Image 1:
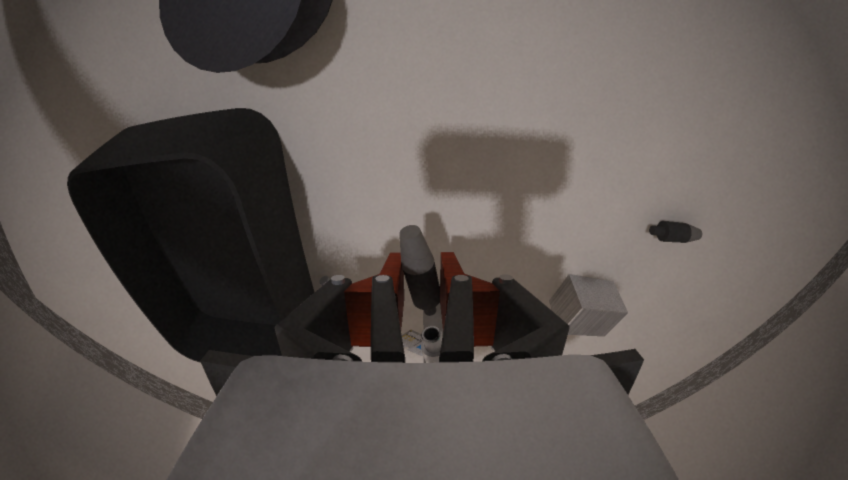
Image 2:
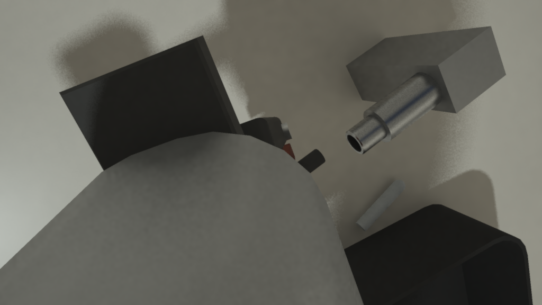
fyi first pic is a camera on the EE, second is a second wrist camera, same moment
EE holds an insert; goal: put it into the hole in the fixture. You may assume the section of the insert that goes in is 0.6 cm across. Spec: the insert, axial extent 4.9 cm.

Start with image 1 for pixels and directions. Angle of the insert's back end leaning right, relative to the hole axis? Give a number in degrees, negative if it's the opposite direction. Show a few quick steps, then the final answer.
Tip at (430,310)
30 mm back along its center line: (419,267)
If it were straight, that would be at (419,267)
The difference has a component of 0.0 px right
At about 2.48 px/mm, that's 0.0 / 2.48 = 0.0 mm
Its back end leans asin(0.0 / 30) = 0° that way
Answer: 0
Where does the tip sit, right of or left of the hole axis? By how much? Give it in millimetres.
right, 2.5 mm
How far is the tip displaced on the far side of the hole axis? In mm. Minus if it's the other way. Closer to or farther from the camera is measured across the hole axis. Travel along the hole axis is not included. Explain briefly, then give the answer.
Image 1: tip at (430,310), hole at (431,333)
Image 2: tip at (320,155), hole at (354,143)
Let g be the gap along the axis, d the offset away from image 1's camera, and s the offset to the right in image 1
s ≈ 2.5 mm
In image 1 it looks 10.6 mm out along the axis: 0.55 g + 0.84 d - 0.01 s = 10.6
In image 2 it looks 12.2 mm out along the axis: 0.94 g + 0.34 d - 0.1 s = 12.2
Solving: g = 11.4 mm, d = 5.2 mm
Answer: +5.2
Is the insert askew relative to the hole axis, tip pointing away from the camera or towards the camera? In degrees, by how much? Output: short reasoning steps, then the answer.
If it were straight, the insert would be seen about 37° from end-on
It's seen about 37° from end-on
Its back end leans 37 - 37 = 0°
Answer: 0 degrees
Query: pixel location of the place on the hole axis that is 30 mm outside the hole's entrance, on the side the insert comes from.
(420,295)
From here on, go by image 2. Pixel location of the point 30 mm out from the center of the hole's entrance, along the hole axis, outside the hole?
(287,193)
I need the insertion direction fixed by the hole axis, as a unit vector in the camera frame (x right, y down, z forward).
[0.80, -0.58, 0.17]
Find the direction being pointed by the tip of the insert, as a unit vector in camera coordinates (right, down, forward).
[0.80, -0.58, 0.17]
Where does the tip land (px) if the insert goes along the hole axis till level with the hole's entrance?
(344,137)
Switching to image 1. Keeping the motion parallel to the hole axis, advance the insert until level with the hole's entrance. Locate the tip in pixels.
(433,324)
